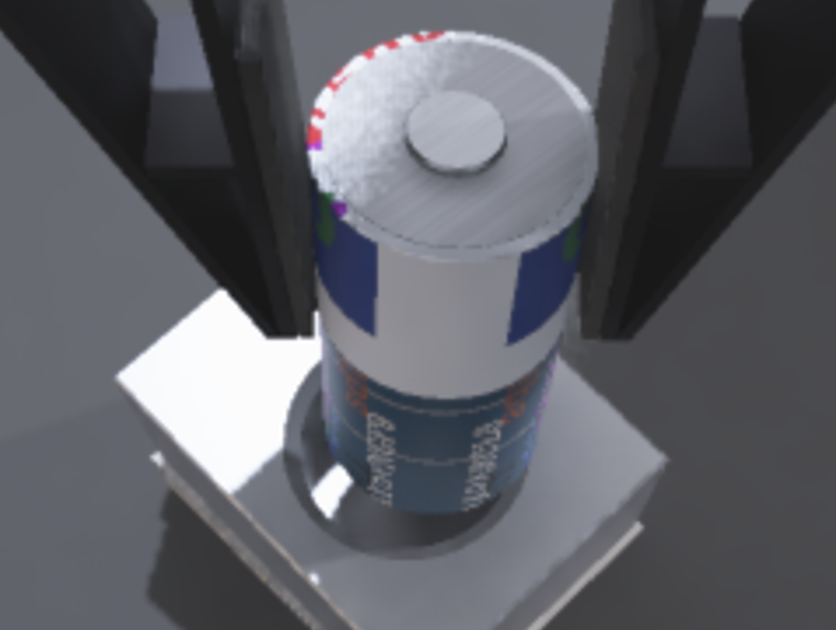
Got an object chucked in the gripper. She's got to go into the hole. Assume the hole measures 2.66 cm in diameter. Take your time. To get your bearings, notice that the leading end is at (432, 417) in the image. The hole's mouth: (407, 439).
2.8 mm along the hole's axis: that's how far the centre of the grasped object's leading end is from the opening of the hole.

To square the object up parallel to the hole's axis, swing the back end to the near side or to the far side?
near side
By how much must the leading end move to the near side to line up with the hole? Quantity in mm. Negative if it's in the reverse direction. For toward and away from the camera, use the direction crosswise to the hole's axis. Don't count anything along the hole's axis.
1.7
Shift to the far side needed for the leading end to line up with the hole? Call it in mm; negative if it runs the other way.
-1.7
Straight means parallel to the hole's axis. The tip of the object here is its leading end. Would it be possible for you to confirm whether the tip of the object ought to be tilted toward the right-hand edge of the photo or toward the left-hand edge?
It ought to be tilted toward the right-hand edge.
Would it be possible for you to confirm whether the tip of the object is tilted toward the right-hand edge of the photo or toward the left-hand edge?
It is tilted toward the left-hand edge.
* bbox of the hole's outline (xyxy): [299, 339, 514, 543]
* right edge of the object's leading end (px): (539, 416)
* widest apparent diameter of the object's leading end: 214 px
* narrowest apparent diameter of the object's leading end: 186 px
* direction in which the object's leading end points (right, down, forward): [-0.05, 0.45, 0.89]
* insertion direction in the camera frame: [-0.01, 0.30, 0.95]
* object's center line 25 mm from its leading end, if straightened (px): (431, 334)
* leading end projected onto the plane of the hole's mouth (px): (432, 425)
